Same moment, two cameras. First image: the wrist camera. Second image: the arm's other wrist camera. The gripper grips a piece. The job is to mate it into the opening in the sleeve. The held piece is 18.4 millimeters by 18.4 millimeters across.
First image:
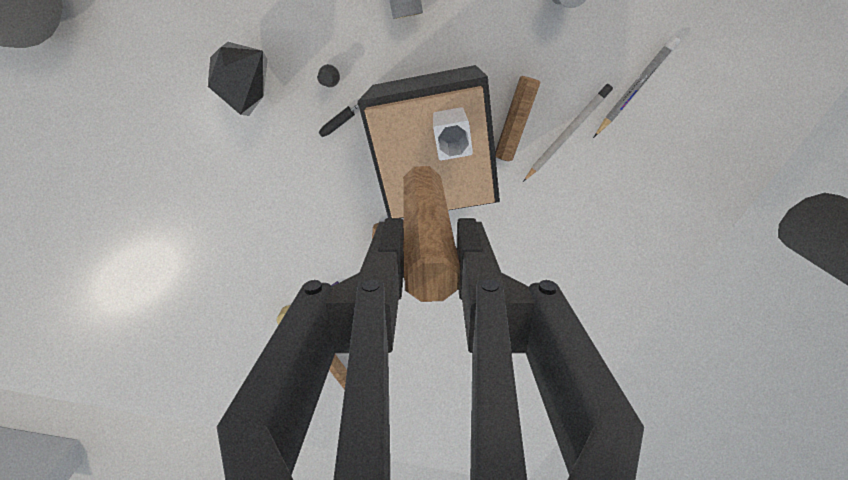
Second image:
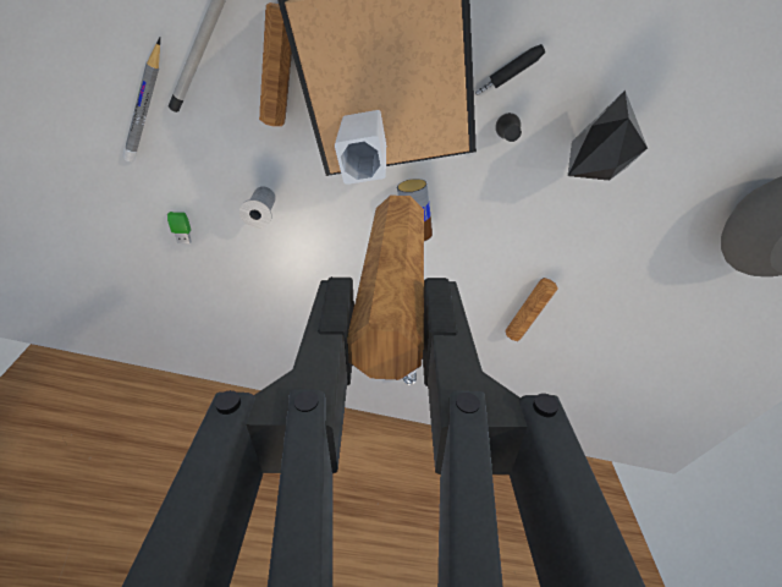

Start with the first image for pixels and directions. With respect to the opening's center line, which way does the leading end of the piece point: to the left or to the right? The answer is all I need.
left
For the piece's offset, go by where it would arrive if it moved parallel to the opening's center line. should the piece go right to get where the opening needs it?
yes
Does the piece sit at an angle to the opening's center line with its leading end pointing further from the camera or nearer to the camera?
nearer
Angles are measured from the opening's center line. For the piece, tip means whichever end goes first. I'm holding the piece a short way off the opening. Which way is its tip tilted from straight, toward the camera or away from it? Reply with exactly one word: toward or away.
toward
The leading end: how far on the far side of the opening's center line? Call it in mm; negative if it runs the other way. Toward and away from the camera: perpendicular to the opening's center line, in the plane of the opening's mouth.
2
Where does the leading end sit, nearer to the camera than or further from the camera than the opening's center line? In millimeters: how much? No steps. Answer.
further, 2 mm
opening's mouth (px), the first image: [453, 141]
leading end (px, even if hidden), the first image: [422, 182]
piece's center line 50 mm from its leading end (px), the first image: [427, 237]
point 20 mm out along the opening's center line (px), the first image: [455, 150]
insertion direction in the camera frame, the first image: [0.00, -0.49, 0.87]
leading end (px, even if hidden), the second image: [399, 216]
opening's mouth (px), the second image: [360, 161]
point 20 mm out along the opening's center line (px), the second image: [358, 177]
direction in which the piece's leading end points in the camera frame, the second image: [0.06, -0.58, 0.81]
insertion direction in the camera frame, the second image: [0.00, -0.63, 0.78]
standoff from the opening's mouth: 64 mm
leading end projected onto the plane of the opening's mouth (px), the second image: [398, 155]
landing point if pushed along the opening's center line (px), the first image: [423, 146]
